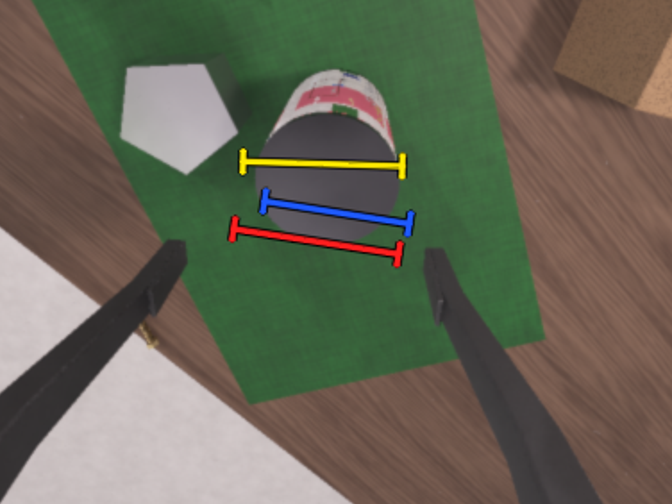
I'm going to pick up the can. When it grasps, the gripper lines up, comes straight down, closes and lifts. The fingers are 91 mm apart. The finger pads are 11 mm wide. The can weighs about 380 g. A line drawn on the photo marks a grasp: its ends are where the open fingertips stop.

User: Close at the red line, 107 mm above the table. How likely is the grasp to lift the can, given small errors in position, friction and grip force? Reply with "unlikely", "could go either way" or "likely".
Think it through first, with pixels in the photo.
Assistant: Open fingertips: [233, 228] and [398, 254]
Way in: clear.
The fingers overlap it by 3 mm from their tips.
They meet a corner or a slope.
That's too steep for friction to hold.
Answer: unlikely
